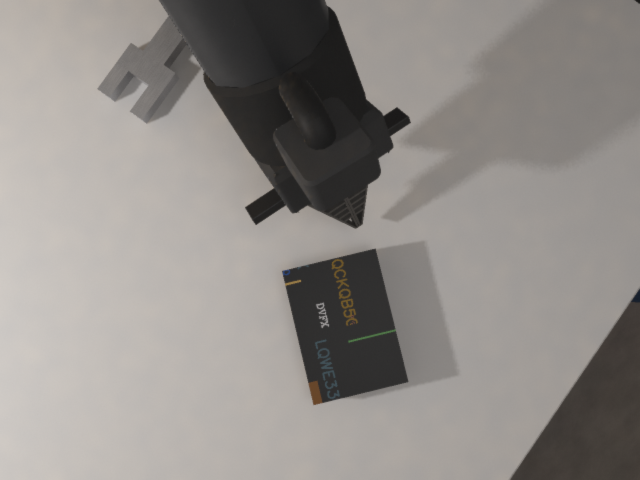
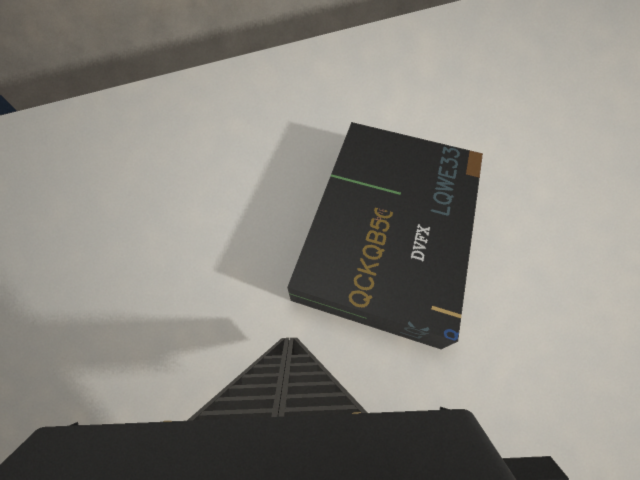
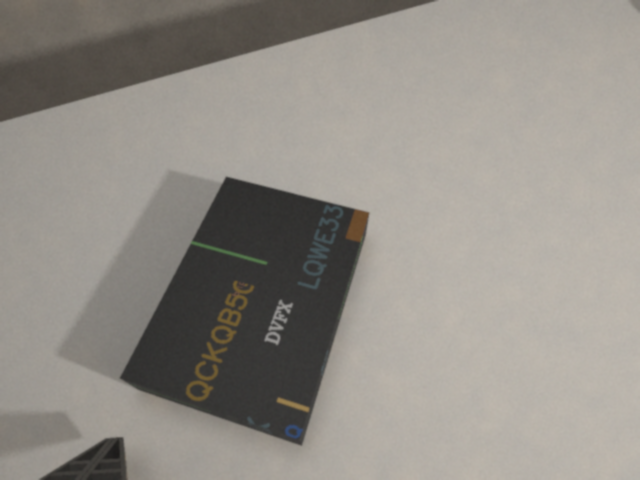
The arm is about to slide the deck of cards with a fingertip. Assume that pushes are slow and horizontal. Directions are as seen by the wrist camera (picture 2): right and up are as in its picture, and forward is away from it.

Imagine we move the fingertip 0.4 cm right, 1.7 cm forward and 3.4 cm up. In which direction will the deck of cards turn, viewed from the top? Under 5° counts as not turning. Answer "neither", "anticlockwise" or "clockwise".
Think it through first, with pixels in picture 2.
The push goes from (289, 346) to (302, 256).
In picture 2, it goes mostly up.
The center of mass is at (391, 223). Projected to the push's height, it's at (393, 218).
The push's line passes left of the center of mass.
Pushing up, left of the center of mass, turns it clockwise.
Answer: clockwise
